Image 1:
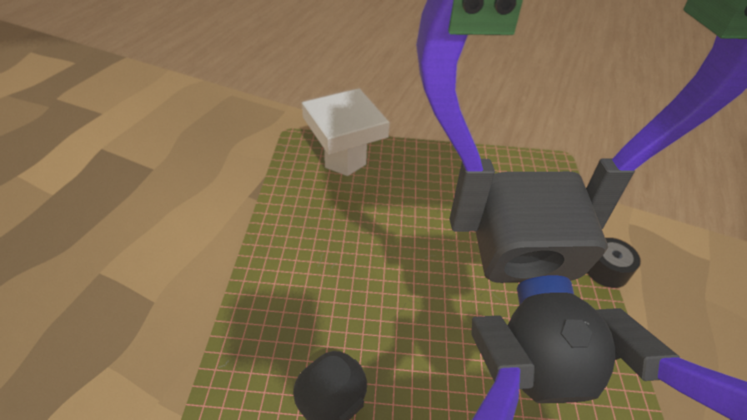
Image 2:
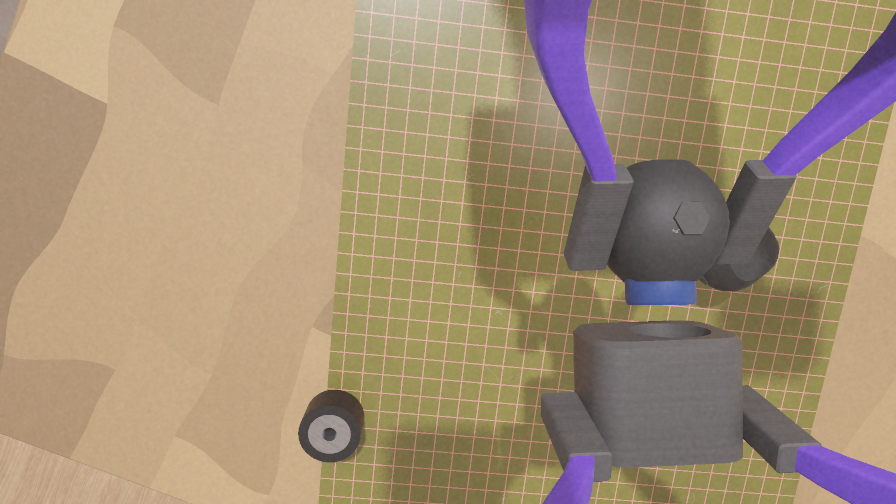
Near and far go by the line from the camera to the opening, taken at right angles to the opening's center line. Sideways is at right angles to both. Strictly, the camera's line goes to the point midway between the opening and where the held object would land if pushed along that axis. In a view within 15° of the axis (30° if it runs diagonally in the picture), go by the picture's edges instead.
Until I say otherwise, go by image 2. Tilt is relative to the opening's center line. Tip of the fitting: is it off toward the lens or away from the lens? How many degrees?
Toward the lens, 7°

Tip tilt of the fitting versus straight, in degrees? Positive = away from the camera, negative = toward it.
-7°

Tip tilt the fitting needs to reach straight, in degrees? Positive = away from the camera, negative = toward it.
+7°

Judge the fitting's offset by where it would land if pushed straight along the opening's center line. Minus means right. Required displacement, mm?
-2.2 mm

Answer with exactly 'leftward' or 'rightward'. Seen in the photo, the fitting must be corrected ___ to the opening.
rightward

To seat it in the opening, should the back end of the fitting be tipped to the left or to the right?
right

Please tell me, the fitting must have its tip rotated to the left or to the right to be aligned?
To the left.
